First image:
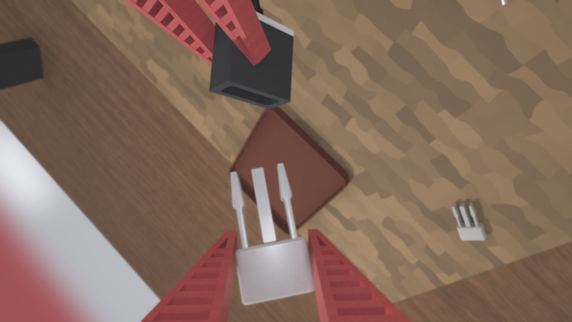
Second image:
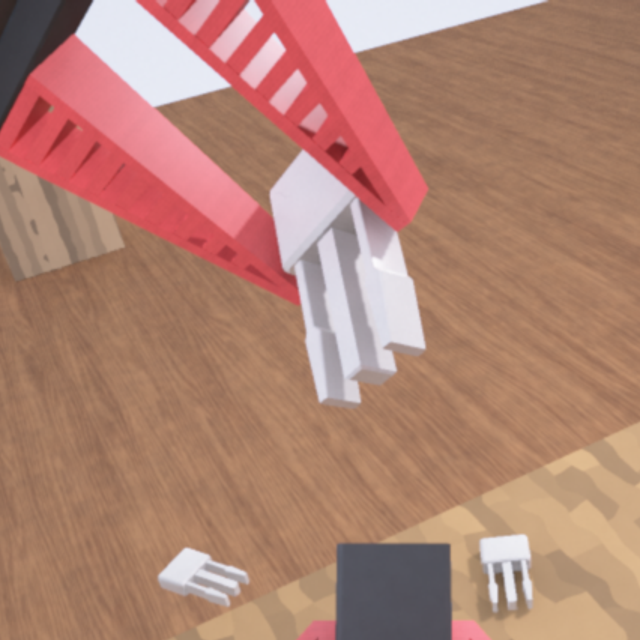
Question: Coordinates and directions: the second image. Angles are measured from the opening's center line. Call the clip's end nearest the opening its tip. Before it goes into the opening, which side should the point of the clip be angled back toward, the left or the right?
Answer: It should be angled back toward the left.
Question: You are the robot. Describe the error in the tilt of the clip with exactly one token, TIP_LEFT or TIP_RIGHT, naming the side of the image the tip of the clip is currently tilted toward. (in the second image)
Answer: TIP_RIGHT
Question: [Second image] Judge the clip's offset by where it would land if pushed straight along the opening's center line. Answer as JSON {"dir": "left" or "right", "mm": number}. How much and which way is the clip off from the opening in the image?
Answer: {"dir": "left", "mm": 3.8}
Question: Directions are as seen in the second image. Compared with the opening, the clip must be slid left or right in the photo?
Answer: Right
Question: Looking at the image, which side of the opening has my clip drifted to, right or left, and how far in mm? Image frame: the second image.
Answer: Left, 3.8 mm
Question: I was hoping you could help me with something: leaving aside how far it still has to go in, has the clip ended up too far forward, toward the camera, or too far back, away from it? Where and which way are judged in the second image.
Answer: back
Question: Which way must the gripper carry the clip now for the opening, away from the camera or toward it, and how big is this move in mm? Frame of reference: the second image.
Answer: Toward the camera, 3.2 mm.
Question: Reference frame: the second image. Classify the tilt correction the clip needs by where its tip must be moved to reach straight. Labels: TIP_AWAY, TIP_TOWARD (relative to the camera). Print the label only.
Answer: TIP_AWAY
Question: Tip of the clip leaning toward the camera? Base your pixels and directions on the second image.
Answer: Yes
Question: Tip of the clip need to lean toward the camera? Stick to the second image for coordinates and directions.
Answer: No
